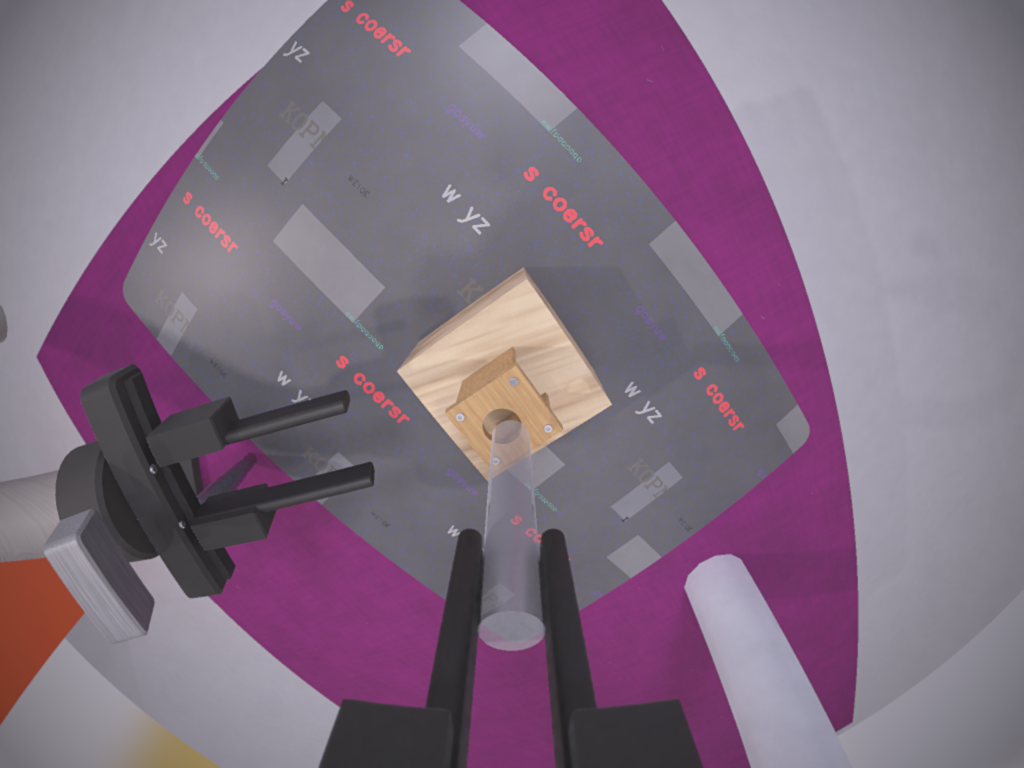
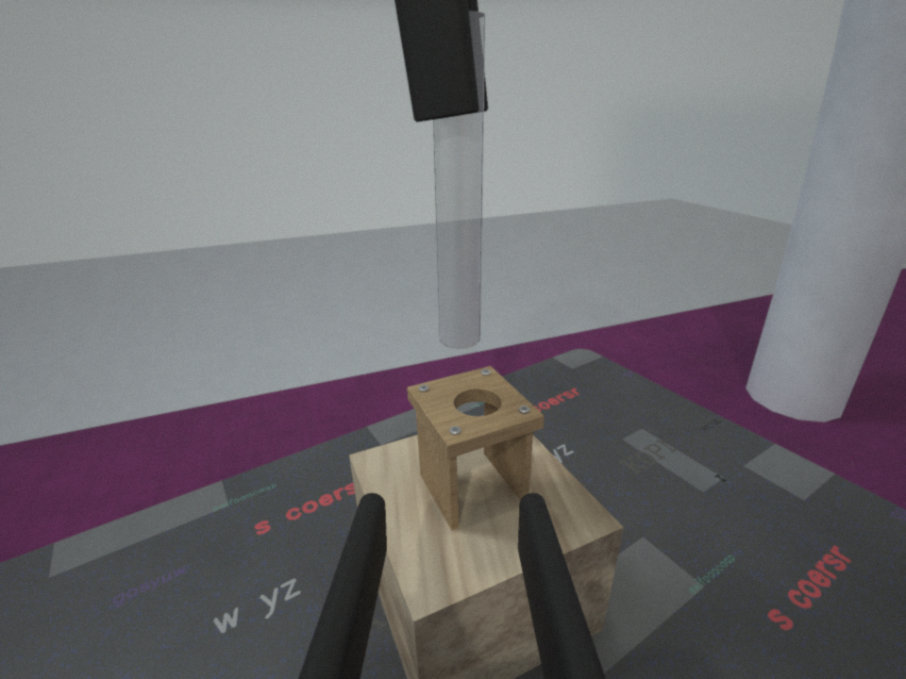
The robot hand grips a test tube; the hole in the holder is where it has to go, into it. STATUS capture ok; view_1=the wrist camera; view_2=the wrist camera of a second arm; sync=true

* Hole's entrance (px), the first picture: [502, 426]
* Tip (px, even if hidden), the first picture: [510, 435]
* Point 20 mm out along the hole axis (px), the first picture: [501, 445]
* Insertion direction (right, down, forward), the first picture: [0.00, -0.34, 0.94]
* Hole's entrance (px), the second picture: [477, 402]
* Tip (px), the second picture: [459, 340]
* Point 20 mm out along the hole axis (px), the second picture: [477, 358]
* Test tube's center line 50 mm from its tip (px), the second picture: [458, 207]
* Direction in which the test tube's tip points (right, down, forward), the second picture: [0.01, 0.89, 0.45]
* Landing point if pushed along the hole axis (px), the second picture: [460, 394]
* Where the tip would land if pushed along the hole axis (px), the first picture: [510, 412]
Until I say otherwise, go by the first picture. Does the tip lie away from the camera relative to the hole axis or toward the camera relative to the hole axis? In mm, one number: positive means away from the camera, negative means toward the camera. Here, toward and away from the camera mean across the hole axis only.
-8
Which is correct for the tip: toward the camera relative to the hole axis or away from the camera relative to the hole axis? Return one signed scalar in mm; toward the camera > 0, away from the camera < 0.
+8
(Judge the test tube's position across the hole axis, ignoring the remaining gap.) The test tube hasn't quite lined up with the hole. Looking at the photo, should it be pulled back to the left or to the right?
It should be pulled back to the left.
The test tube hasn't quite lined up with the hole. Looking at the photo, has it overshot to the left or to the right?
It has overshot to the right.
